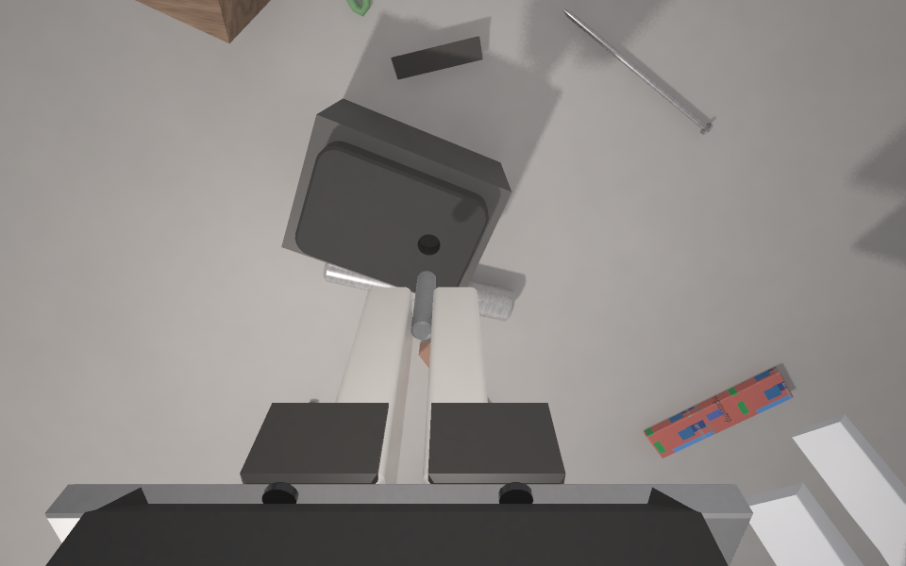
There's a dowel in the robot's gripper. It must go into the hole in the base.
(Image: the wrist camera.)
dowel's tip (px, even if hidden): [426, 278]
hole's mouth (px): [428, 244]
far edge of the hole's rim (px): [427, 255]
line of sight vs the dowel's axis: 28°
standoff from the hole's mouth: 21.5 mm
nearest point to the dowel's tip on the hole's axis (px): [426, 270]
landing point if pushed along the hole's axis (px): [429, 251]

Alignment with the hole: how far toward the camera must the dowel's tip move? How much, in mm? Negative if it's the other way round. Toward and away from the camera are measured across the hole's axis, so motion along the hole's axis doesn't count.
2.7

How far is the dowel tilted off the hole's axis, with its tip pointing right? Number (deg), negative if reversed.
0

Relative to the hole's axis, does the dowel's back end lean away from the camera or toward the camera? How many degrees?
2° away
